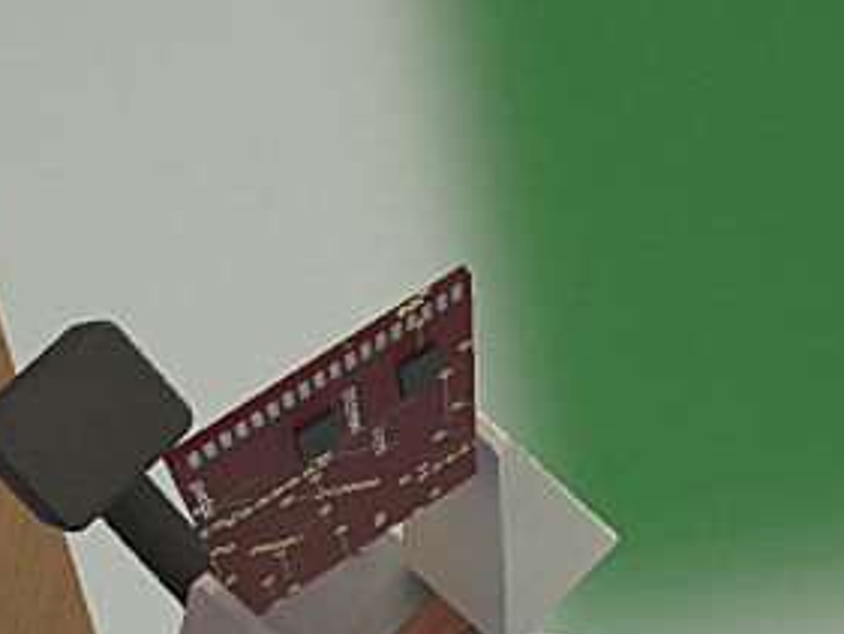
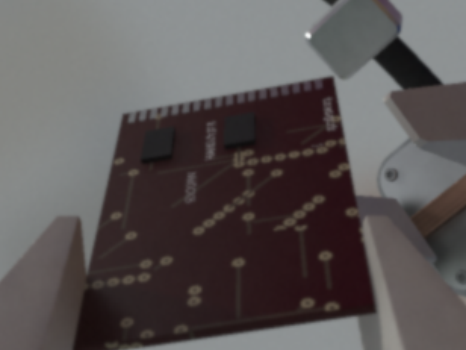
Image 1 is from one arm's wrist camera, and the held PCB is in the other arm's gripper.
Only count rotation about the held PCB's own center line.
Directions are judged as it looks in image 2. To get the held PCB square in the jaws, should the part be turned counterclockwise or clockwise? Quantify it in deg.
12° clockwise

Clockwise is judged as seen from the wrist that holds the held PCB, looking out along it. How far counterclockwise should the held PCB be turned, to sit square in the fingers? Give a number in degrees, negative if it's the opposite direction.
-12

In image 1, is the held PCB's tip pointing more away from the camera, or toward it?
Toward

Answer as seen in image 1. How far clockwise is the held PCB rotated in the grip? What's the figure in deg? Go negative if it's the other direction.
12
